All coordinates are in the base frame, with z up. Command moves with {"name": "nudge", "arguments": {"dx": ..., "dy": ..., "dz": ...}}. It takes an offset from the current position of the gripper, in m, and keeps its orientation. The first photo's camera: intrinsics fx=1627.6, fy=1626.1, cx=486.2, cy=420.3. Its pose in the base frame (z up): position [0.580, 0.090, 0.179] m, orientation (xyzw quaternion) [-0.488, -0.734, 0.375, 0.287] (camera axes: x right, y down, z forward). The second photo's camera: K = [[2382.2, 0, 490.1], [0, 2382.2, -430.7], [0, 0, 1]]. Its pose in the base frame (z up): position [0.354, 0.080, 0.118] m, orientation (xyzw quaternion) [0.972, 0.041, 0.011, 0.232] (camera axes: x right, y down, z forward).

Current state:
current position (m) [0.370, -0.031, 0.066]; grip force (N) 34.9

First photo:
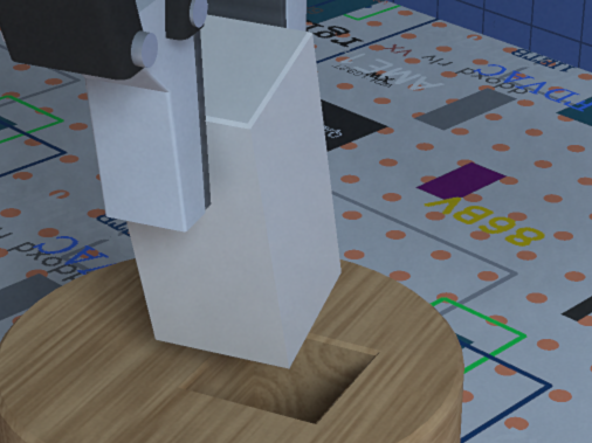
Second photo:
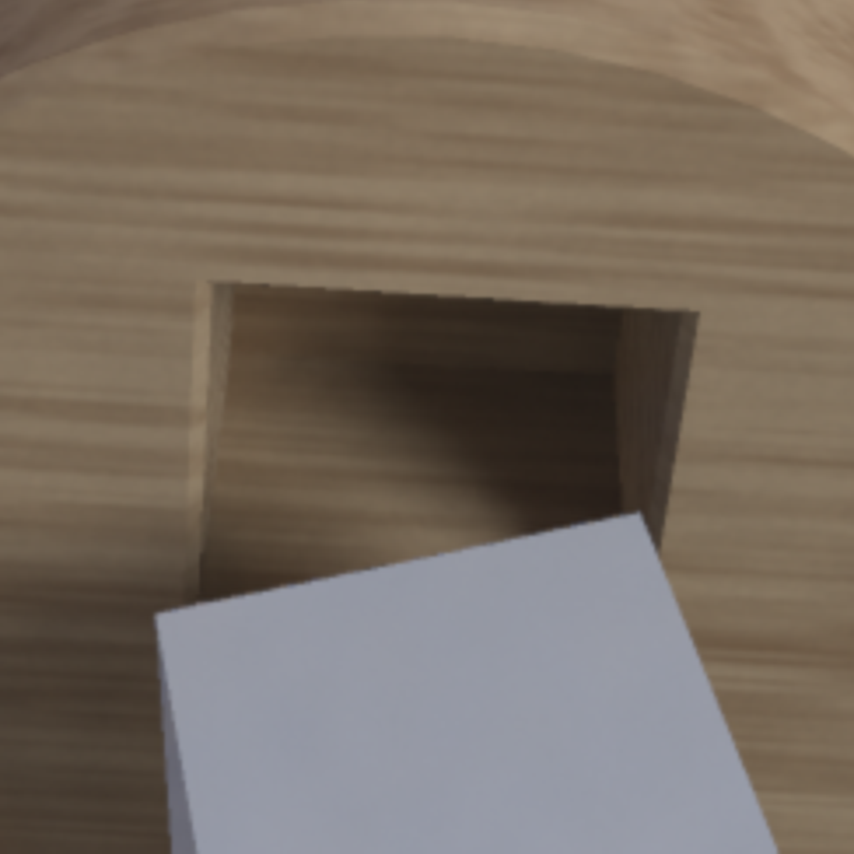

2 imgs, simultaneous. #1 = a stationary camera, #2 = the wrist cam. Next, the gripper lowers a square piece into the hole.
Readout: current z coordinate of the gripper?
0.066
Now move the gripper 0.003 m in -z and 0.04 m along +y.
{"name": "nudge", "arguments": {"dx": 0.000, "dy": 0.040, "dz": -0.003}}
